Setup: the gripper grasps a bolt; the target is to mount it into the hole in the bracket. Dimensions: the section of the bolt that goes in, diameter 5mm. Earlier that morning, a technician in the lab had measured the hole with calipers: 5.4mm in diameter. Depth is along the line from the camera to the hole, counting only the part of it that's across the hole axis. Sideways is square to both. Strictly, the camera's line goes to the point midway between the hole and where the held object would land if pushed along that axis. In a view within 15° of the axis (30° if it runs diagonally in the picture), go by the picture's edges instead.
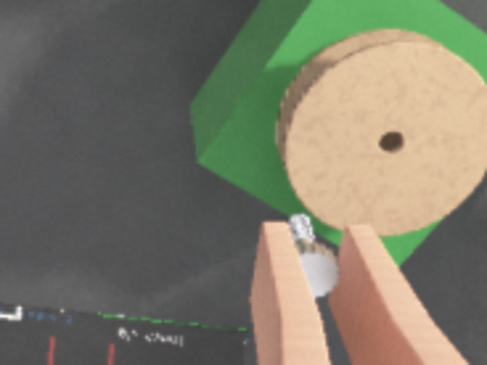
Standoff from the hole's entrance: 8.1 mm

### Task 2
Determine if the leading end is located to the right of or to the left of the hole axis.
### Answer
Left

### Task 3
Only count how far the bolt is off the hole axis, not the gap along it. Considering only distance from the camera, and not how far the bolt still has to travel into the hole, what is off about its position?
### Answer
It is too far from the camera

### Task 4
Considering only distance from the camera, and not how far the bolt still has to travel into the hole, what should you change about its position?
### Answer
Move it closer to the camera
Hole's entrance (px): [391, 143]

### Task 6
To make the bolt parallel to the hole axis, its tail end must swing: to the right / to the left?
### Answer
Right

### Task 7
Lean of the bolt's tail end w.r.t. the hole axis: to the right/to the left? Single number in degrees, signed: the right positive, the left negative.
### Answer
-5
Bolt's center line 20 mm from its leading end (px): [309, 274]
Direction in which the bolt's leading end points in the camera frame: [0.08, -0.51, 0.86]
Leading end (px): [298, 222]
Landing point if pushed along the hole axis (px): [292, 207]
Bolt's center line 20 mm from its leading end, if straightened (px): [315, 266]
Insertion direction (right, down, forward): [0.04, -0.43, 0.90]
